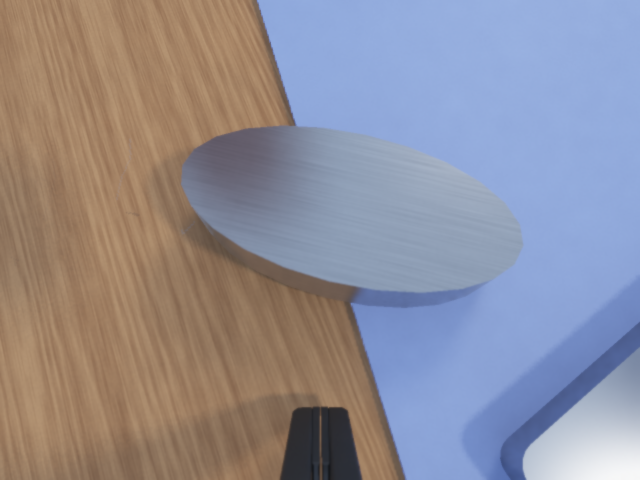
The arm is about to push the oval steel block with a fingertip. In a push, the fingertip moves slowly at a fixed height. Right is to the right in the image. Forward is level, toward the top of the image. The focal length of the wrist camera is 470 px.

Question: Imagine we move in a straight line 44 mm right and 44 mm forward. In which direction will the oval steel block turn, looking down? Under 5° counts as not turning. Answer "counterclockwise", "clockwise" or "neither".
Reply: counterclockwise

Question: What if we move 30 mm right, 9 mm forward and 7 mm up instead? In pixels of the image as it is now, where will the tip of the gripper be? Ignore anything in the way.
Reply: (457, 371)

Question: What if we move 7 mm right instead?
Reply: (352, 413)
